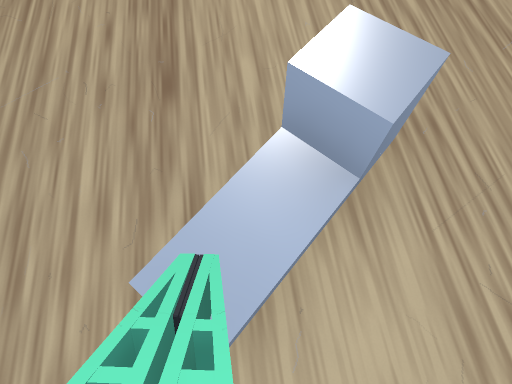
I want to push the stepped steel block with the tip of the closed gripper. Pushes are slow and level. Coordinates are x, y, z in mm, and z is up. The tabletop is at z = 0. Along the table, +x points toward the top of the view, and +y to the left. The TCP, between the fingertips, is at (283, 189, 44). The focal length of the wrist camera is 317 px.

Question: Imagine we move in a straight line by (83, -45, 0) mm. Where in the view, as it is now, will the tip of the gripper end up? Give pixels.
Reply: (318, 76)

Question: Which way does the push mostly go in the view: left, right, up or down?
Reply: up

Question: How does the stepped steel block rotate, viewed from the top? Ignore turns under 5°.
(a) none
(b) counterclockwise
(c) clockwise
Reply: c

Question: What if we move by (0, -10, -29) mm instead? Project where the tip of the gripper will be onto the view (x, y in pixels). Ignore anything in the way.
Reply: (238, 285)

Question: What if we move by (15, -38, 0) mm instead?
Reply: (316, 225)
